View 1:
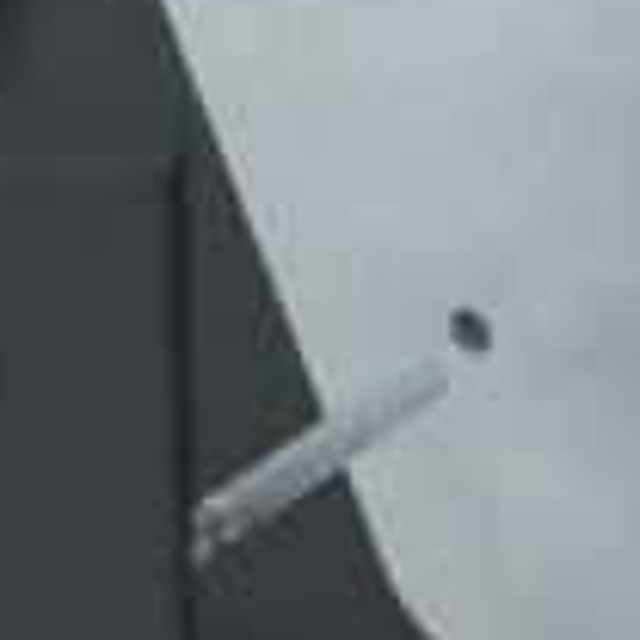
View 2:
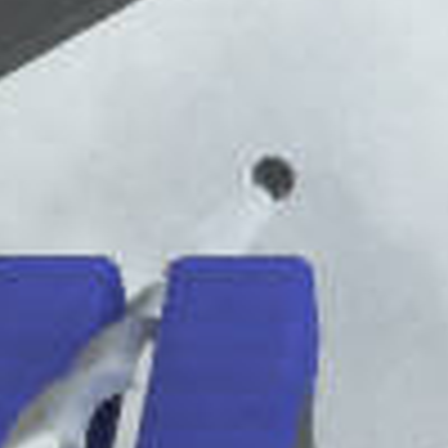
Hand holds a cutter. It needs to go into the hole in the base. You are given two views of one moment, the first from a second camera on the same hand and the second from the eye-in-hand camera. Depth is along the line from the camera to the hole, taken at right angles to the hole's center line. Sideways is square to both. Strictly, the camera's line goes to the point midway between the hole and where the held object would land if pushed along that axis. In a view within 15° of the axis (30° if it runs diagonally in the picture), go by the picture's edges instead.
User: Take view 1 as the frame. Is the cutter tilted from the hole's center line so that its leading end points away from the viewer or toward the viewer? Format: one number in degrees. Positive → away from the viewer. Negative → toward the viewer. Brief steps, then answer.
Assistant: If it were straight, the cutter would be seen about 46° from end-on
It's seen about 48° from end-on
Its rear end leans 48 - 46 = 2° away from the viewer, so its leading end points toward the viewer
So: -2

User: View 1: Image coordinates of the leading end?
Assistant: (432, 375)

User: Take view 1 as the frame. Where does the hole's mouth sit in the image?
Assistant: (469, 333)

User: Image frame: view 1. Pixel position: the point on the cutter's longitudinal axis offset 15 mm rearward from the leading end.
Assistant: (318, 452)

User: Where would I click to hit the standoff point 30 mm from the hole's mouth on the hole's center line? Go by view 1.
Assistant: (237, 475)

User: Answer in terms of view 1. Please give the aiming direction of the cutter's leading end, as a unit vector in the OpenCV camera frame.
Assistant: [0.68, -0.39, 0.62]

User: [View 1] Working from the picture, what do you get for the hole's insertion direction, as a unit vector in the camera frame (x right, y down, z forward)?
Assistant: [0.68, -0.36, 0.64]

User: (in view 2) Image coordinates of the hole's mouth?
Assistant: (271, 179)

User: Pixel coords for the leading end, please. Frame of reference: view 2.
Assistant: (252, 205)

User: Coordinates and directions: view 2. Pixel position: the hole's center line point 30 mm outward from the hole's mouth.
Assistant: (220, 256)

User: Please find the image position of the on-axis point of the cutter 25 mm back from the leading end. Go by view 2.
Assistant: (190, 276)

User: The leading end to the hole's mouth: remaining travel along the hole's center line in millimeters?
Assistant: 6.6 mm

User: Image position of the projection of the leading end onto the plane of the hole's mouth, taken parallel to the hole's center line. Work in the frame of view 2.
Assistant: (262, 190)

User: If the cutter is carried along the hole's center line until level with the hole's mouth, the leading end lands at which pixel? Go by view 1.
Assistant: (478, 346)

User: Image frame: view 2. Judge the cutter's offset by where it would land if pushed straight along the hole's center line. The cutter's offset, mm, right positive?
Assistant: -0.9 mm

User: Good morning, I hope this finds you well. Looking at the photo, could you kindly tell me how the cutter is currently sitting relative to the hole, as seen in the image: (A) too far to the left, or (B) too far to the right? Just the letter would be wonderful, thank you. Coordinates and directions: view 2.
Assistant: A
